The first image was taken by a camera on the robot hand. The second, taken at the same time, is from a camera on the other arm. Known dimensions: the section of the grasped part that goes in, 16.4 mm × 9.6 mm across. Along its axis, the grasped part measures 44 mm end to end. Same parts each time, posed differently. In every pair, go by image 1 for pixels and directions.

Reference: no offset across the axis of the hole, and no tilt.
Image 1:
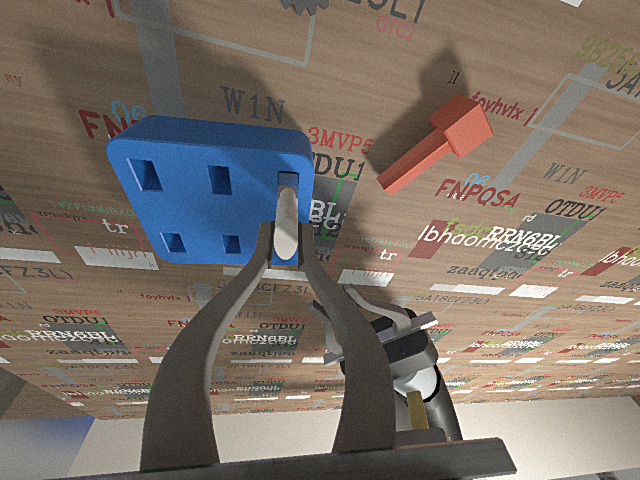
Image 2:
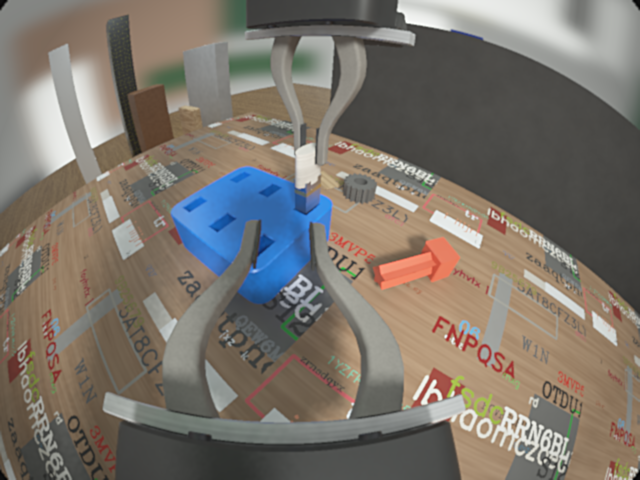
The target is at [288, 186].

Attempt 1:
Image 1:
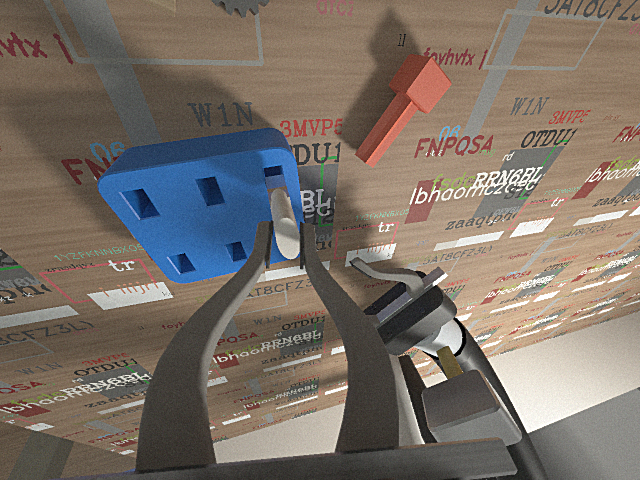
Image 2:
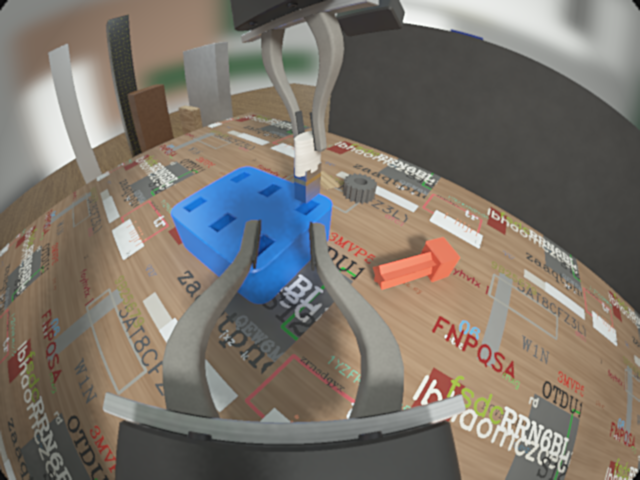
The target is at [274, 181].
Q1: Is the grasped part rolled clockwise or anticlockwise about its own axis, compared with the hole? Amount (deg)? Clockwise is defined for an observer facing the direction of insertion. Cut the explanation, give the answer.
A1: 0 deg

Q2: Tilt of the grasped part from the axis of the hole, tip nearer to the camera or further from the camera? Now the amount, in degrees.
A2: 0 deg

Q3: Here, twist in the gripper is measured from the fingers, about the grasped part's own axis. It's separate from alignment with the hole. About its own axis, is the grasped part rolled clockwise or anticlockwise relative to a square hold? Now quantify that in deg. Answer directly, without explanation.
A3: Anticlockwise, 11 deg
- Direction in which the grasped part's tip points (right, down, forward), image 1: [-0.25, -0.65, 0.72]
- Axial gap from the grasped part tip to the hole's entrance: 0.0088 m

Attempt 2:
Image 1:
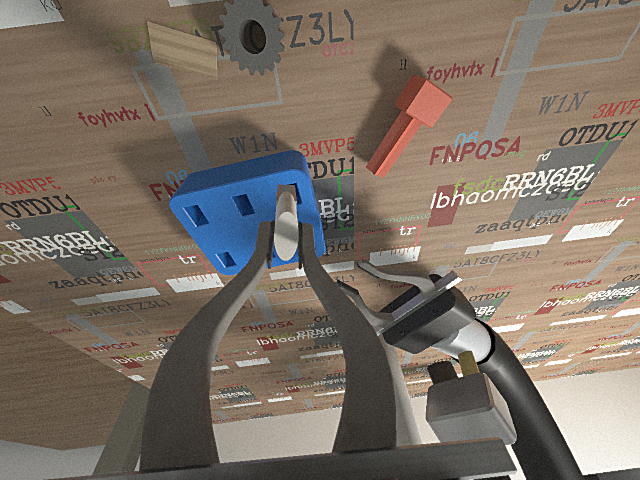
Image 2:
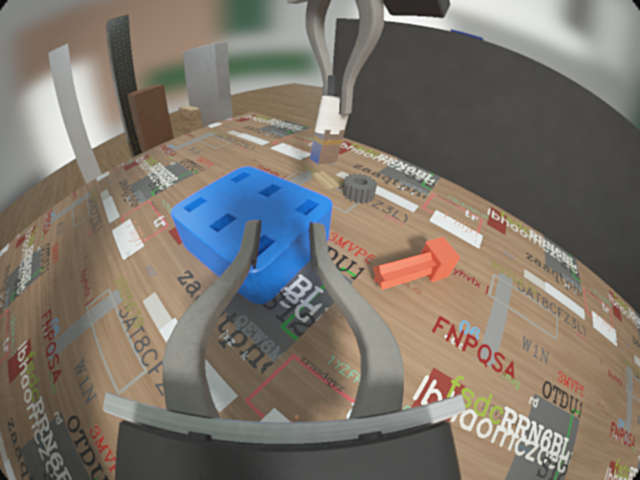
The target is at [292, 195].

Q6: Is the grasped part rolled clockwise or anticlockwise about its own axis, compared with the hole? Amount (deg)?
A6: Clockwise, 18 deg

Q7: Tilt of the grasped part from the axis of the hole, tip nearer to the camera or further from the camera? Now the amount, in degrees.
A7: Further, 10 deg

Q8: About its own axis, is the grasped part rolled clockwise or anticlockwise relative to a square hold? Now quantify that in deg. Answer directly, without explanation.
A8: 0 deg
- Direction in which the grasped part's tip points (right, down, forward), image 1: [-0.13, -0.52, 0.84]
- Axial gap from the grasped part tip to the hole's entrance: 0.0298 m

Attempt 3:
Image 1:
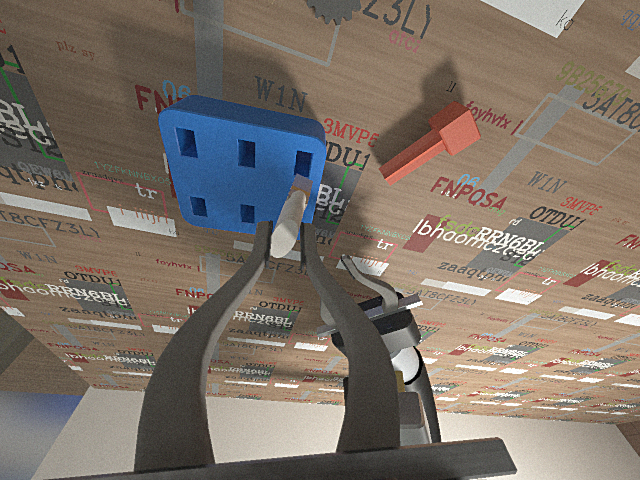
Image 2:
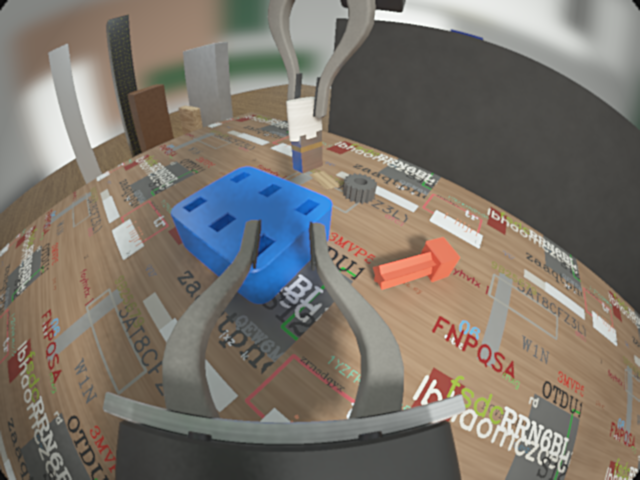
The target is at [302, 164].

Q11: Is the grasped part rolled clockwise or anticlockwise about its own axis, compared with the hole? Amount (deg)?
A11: Clockwise, 14 deg

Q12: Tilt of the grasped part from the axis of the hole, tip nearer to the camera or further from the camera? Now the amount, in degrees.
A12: Further, 1 deg

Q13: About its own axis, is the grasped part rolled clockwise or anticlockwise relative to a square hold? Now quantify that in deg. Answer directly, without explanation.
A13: Clockwise, 18 deg
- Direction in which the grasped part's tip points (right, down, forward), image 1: [0.09, -0.66, 0.75]
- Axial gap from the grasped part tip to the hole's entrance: 0.0306 m

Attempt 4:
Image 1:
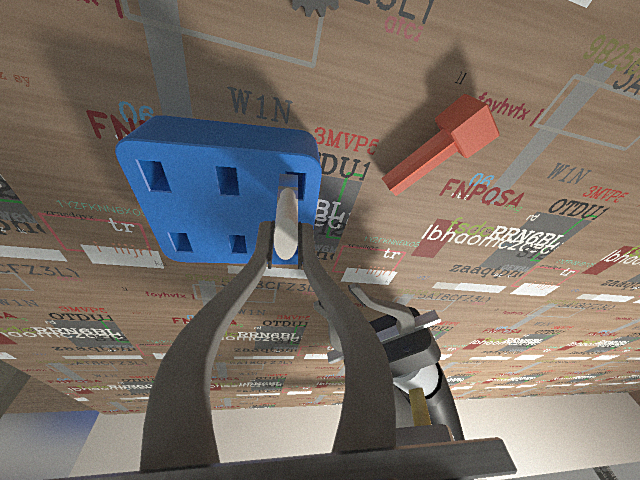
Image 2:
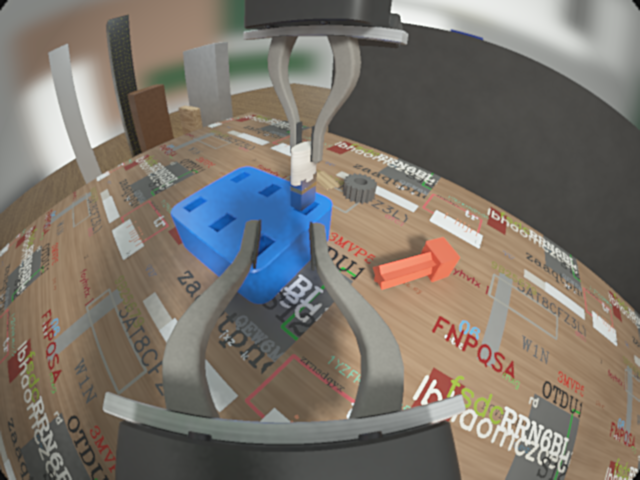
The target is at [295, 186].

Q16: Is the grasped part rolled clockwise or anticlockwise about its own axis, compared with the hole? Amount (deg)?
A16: 0 deg

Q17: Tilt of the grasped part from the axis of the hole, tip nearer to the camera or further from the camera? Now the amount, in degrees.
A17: Further, 2 deg

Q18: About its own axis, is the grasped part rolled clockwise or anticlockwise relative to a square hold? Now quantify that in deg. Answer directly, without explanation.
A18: 0 deg
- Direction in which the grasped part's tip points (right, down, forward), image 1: [-0.08, -0.68, 0.73]
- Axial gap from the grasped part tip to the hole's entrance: 0.0004 m

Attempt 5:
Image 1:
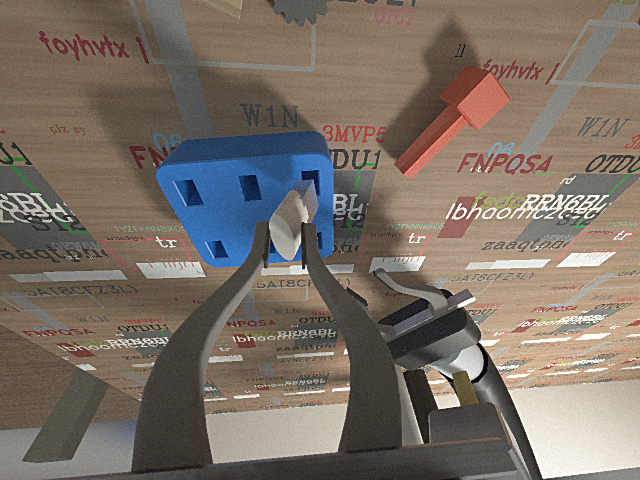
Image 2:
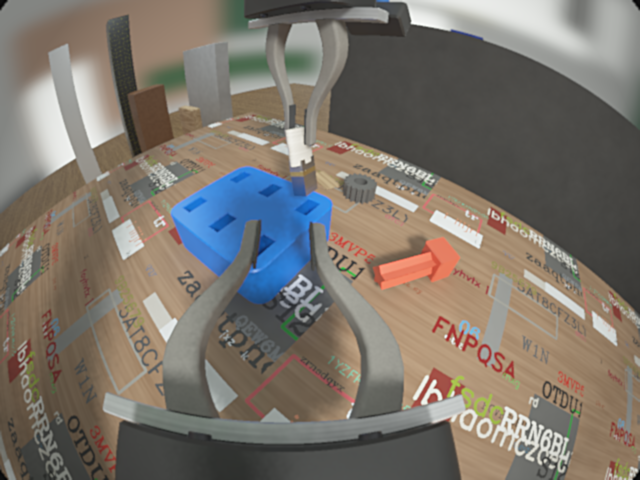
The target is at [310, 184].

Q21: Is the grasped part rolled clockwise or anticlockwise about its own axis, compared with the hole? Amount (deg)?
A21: Anticlockwise, 8 deg

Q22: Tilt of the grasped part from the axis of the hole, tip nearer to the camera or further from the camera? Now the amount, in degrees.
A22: Further, 7 deg

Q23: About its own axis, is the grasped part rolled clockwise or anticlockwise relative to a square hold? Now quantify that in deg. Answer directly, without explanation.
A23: Anticlockwise, 17 deg
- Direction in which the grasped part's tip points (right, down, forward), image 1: [0.21, -0.59, 0.78]
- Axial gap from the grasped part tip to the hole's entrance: 0.0108 m
